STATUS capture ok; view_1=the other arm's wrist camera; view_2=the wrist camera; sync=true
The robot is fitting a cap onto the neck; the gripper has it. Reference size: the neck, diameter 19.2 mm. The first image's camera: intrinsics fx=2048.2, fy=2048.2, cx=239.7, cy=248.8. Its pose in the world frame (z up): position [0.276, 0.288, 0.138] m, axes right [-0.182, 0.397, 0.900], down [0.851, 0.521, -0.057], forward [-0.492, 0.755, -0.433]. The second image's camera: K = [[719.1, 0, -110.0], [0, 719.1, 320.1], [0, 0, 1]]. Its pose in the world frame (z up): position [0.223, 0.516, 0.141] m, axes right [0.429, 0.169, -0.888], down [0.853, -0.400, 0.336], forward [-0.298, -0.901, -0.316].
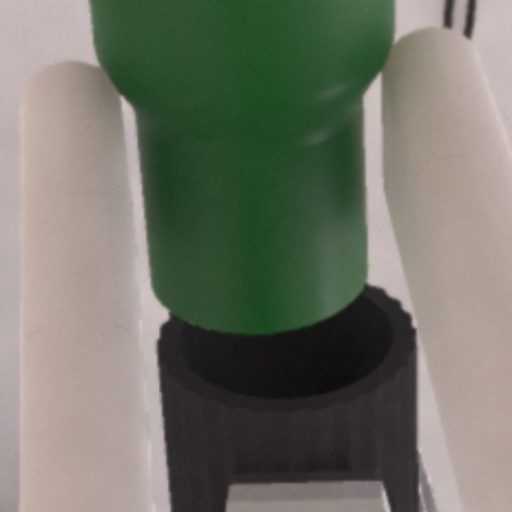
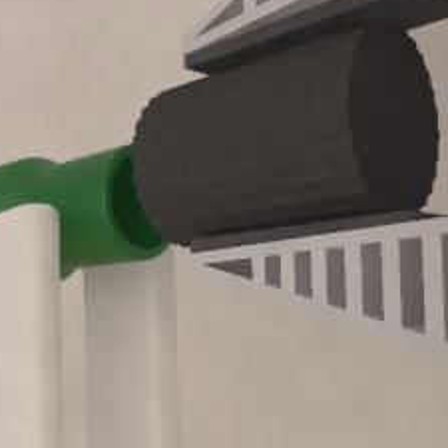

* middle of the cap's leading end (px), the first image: (286, 336)
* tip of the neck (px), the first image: (259, 275)
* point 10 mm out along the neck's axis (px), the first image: (265, 369)
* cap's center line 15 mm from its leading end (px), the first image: (292, 467)
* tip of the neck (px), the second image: (143, 201)
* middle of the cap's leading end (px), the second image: (183, 168)
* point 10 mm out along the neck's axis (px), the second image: (198, 190)
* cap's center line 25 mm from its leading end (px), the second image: (364, 127)
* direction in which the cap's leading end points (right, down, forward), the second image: [-0.54, 0.02, 0.84]
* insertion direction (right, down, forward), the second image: [-0.54, 0.03, 0.84]
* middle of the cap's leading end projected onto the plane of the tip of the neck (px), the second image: (135, 179)
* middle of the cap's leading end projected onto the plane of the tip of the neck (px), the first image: (281, 255)
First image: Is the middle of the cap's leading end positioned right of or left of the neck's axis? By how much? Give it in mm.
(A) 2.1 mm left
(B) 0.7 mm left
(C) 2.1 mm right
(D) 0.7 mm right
C
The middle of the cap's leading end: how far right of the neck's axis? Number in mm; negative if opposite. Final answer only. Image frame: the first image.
2.1
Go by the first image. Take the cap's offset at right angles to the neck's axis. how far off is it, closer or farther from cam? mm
farther, 3.3 mm
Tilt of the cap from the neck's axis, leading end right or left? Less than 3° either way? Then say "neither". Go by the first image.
neither
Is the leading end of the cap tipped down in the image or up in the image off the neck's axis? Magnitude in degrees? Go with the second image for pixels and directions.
0°
